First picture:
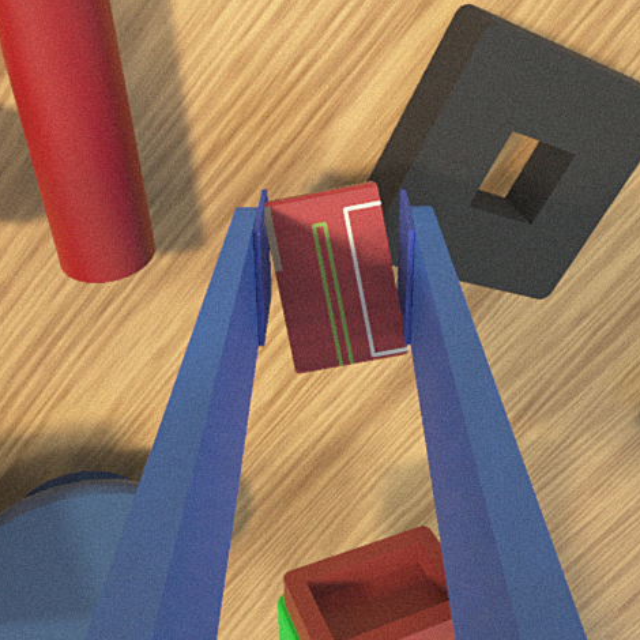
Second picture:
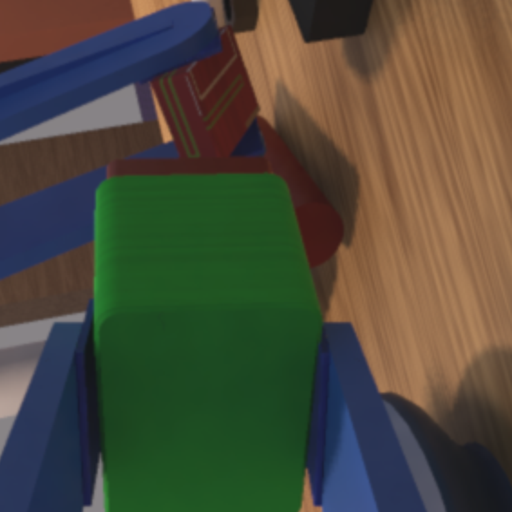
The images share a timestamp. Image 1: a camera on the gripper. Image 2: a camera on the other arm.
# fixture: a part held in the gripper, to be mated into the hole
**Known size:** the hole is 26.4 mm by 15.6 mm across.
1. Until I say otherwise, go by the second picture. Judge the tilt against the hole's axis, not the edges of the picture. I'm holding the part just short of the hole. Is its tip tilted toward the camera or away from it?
Toward the camera.

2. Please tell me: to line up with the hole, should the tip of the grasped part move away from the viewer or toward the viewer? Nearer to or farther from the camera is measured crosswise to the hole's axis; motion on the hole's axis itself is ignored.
Toward

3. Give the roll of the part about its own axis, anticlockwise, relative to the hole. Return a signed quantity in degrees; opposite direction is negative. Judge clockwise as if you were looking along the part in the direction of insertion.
-23

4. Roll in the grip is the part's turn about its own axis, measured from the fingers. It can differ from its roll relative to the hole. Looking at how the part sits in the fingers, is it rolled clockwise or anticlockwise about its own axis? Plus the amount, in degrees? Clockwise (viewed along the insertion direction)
Clockwise, 2 deg

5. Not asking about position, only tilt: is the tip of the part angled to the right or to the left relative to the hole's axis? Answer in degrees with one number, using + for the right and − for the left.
-21

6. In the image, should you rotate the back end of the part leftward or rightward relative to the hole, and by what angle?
Leftward, 21°
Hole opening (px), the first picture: (380, 589)
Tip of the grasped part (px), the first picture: (352, 358)
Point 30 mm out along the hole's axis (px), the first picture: (383, 473)
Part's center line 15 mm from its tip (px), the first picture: (336, 274)
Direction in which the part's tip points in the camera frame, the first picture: [0.19, 0.98, 0.10]
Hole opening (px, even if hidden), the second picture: (188, 258)
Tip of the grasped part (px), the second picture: (186, 124)
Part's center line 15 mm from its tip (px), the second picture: (209, 96)
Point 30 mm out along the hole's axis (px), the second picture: (177, 163)
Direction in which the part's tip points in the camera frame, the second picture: [-0.30, 0.56, -0.77]
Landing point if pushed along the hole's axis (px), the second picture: (207, 286)
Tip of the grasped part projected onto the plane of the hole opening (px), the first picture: (351, 586)
